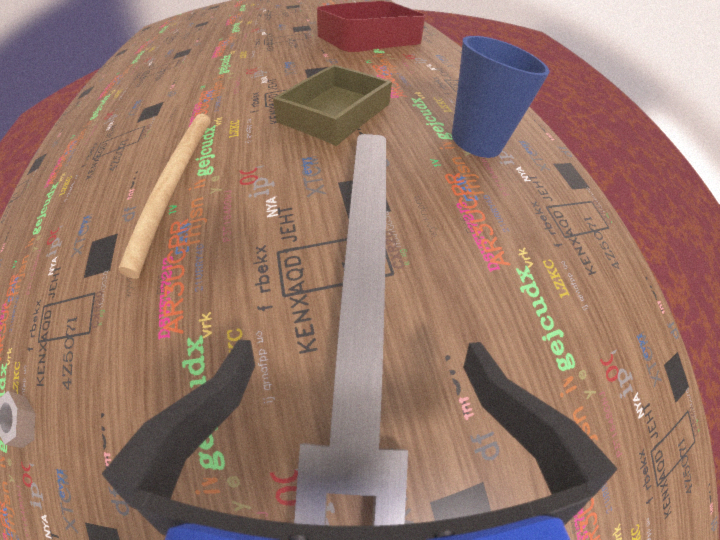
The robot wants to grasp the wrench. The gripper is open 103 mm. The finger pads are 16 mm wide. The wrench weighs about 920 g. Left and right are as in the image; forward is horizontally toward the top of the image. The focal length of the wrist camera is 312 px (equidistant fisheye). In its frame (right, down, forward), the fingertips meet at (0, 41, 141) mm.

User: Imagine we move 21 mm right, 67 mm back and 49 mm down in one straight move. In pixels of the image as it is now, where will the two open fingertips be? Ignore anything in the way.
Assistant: (305, 482) and (476, 474)

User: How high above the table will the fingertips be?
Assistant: -15 mm

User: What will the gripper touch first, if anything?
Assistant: The table
